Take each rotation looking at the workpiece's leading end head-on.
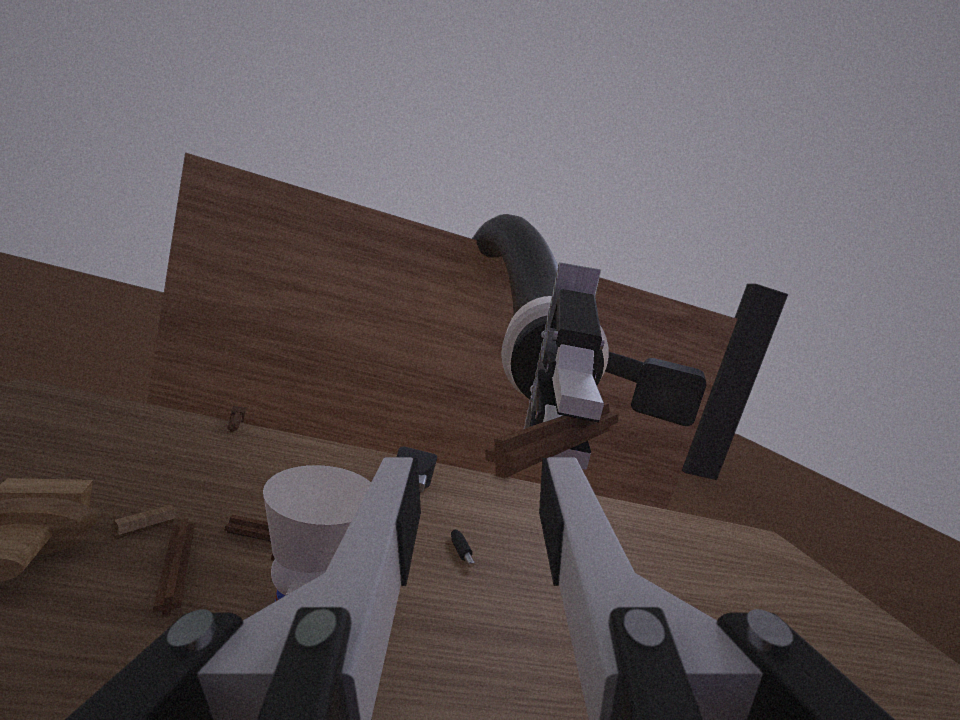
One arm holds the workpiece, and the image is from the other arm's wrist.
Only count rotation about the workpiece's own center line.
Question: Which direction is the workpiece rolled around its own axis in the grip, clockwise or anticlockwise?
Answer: Anticlockwise
